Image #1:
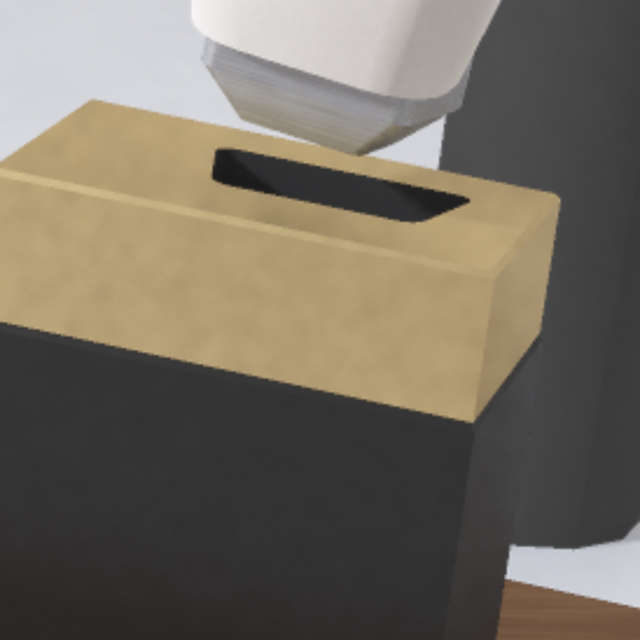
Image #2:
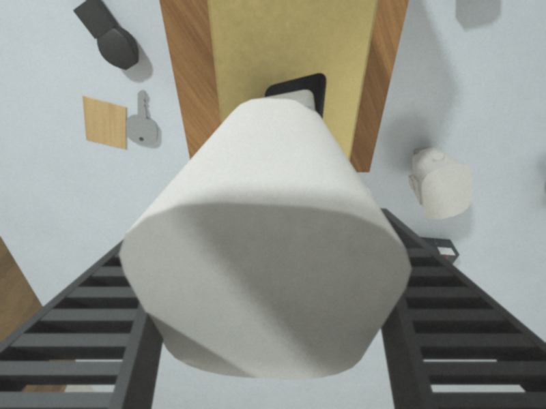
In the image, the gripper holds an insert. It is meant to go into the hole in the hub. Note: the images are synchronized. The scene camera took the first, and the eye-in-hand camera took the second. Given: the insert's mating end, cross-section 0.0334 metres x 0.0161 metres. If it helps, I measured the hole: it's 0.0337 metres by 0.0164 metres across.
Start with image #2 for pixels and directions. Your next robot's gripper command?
Tilt the insert's rear end 3 degrees right and 5 degrees to the near side, pivoting on its tip. Move the insert 5 mm right and 3 mm to the far side. Then slide it straight in.
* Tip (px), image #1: [309, 128]
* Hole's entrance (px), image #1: [330, 187]
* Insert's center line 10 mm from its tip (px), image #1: [326, 52]
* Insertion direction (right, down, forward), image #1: [-0.15, 0.92, 0.37]
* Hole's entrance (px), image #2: [293, 132]
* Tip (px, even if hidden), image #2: [276, 138]
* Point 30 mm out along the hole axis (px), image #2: [300, 194]
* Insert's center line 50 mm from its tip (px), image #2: [264, 317]
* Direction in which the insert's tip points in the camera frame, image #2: [0.04, -0.70, 0.71]
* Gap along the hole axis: 8 mm
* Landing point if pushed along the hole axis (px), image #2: [275, 124]
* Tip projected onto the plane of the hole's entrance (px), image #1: [301, 193]
